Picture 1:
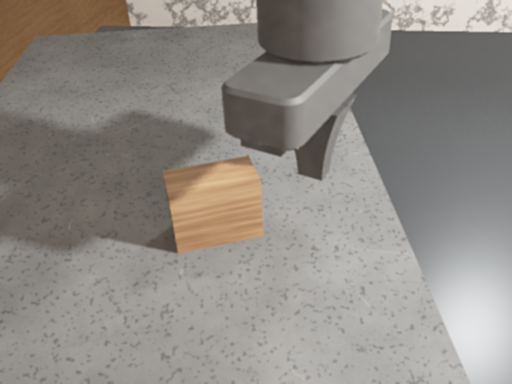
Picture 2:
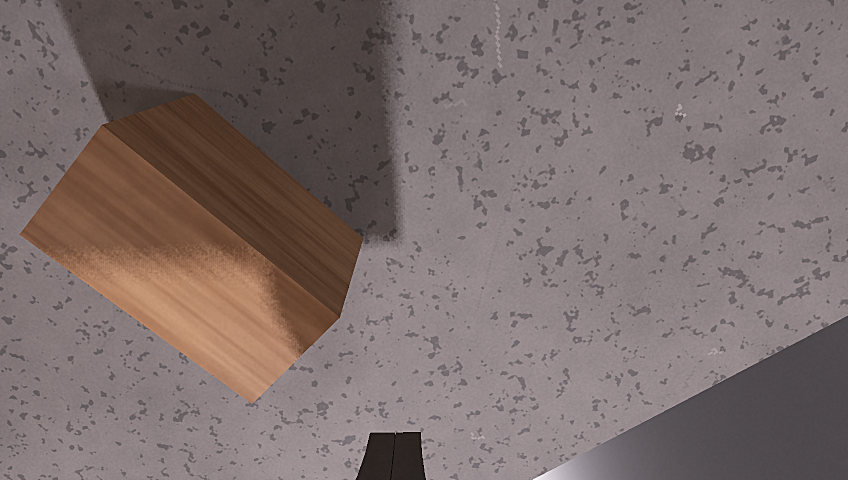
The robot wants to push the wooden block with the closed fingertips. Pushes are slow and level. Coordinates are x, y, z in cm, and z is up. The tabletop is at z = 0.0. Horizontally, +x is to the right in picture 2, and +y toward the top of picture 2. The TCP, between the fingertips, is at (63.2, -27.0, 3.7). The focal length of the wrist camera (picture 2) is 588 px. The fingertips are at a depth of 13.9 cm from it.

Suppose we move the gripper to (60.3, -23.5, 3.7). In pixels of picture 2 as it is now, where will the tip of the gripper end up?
(258, 326)

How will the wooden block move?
It slides along with almost no turn.
